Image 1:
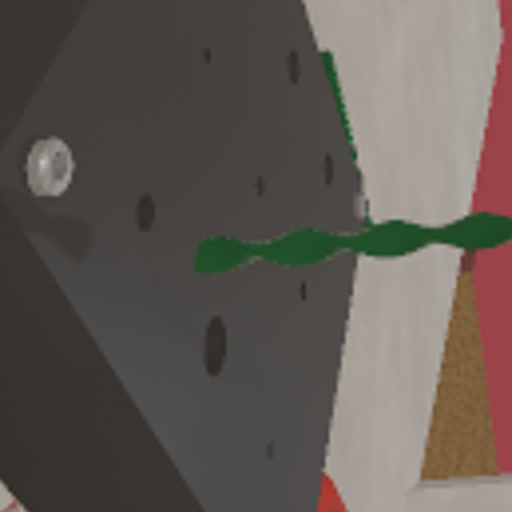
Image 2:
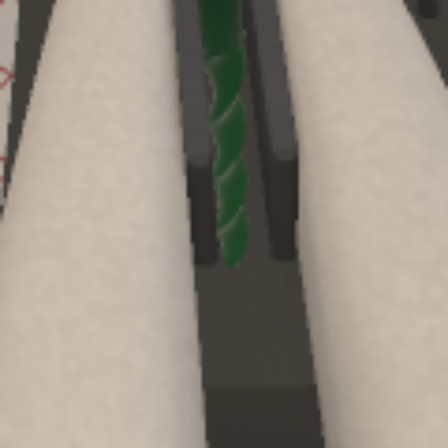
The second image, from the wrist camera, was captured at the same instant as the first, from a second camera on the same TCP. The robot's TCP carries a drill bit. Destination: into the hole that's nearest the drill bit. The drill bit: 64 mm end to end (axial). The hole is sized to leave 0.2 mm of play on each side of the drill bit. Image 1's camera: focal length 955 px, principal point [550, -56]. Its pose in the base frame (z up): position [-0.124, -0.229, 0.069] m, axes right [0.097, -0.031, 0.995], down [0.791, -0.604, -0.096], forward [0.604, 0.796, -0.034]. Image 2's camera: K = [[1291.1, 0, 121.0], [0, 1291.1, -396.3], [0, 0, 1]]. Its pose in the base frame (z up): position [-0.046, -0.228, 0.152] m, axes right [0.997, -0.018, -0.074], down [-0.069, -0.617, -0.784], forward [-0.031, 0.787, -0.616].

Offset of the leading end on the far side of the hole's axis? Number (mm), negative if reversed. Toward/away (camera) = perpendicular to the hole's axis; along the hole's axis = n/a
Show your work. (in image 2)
Image 2: leading end at [230, 249], hole at [223, 226]
Image 1: leading end at [199, 255], hole at [145, 212]
Let g be the gap along the axis, d the offset away from image 2's camera, and s the offset to the right in image 2
s ≈ 0.5 mm
In image 2 it looks -2.0 mm out along the axis: 0.44 g + 0.9 d = -2.0
In image 1 it looks 5.1 mm out along the axis: 0.9 g + 0.28 d + 0.32 s = 5.1
Solving: g = 7.3 mm, d = -5.8 mm
=> -5.8
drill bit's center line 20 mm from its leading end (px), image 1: [393, 238]
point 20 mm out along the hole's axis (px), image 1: [330, 196]
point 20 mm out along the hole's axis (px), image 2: [218, 120]
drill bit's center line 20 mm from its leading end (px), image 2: [225, 137]
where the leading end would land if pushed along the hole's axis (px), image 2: [231, 284]
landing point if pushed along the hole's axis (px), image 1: [129, 262]
